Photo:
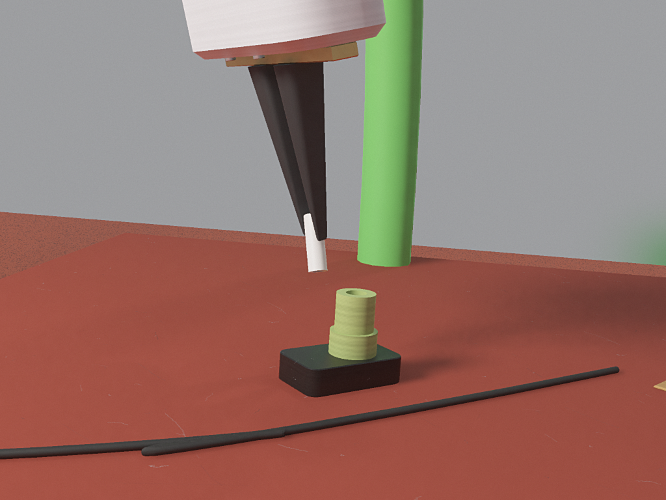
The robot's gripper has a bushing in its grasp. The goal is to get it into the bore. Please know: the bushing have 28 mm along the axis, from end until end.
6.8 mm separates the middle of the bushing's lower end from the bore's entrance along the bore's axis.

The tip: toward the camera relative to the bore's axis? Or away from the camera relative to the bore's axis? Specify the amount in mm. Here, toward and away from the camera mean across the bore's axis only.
Away, 10.8 mm

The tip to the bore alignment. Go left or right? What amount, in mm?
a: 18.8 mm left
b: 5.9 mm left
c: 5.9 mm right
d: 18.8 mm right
d

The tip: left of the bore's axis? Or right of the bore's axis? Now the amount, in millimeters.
Left, 18.8 mm

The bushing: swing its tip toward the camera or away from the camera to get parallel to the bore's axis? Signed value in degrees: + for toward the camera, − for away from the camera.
-19

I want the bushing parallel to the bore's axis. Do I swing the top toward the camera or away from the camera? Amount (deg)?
Toward, 19°

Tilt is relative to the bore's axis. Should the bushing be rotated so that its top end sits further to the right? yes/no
yes
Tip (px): (318, 271)
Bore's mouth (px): (356, 292)
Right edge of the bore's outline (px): (367, 293)
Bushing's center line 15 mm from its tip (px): (315, 240)
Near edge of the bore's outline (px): (356, 295)
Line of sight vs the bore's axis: 77°
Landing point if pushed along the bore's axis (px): (317, 285)
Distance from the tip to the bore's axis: 21.7 mm
